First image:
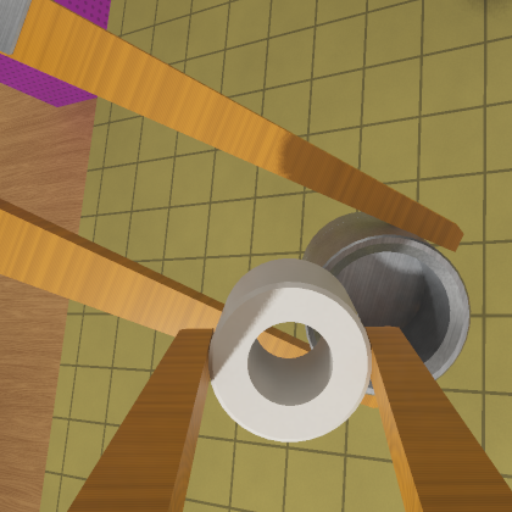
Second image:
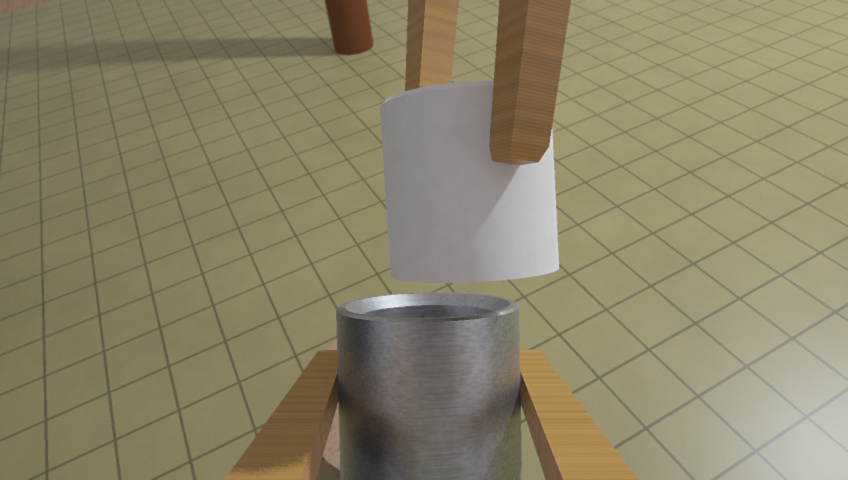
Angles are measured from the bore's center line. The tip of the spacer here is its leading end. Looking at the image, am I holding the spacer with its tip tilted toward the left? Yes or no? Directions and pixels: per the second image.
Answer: No
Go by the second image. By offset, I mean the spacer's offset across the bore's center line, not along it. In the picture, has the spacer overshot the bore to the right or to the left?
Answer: It has overshot to the right.
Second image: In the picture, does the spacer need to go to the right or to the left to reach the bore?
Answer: It needs to go to the left.
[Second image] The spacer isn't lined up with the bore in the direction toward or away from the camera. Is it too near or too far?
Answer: Too near
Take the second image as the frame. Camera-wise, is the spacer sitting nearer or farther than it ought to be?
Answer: nearer
